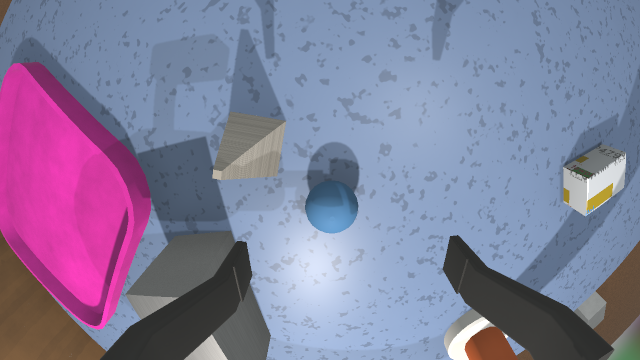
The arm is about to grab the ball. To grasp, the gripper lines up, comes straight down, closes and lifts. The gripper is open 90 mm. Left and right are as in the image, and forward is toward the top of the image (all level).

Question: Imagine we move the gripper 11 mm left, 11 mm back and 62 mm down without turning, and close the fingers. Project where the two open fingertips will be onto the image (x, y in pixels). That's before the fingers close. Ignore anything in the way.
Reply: [257, 218] and [392, 216]

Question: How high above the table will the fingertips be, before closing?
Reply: 36 mm

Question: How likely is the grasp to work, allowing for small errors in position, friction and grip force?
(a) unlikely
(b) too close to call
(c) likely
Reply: a

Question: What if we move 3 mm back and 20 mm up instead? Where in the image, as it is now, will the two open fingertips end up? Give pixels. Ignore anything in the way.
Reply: [239, 292] and [460, 284]

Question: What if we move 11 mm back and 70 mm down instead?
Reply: [275, 213] and [405, 211]

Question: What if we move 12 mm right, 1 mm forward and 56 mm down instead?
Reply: [290, 206] and [431, 203]

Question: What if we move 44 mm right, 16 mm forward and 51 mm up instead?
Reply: [365, 324] and [594, 276]
